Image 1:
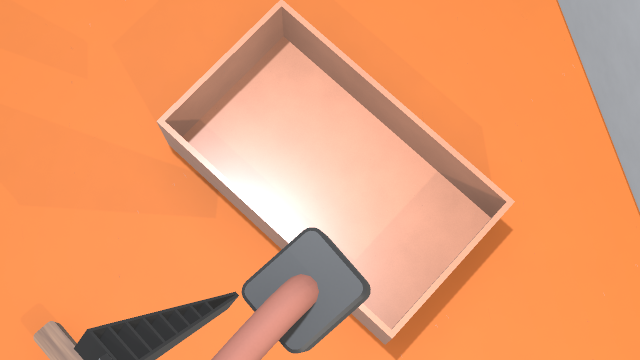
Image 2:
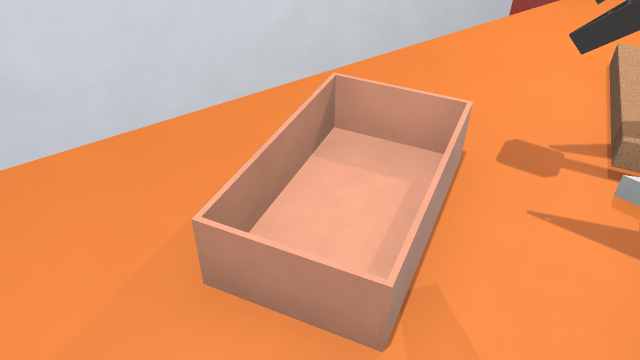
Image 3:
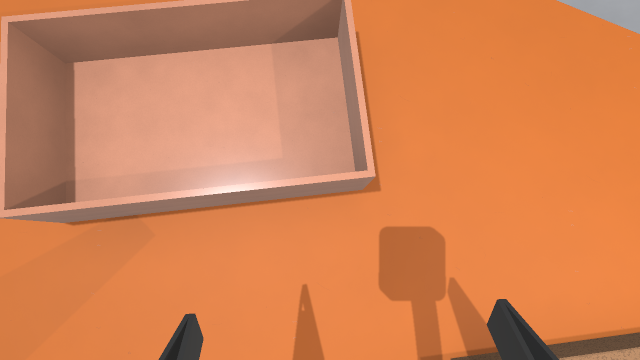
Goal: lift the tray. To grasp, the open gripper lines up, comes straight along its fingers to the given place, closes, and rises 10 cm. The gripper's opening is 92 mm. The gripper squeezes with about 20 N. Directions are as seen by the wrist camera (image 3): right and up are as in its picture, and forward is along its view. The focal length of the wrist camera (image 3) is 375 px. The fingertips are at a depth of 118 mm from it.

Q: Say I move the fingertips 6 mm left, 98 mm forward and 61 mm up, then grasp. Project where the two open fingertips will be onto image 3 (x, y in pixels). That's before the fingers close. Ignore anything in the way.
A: [244, 153] and [404, 148]

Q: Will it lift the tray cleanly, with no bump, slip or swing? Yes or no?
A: No
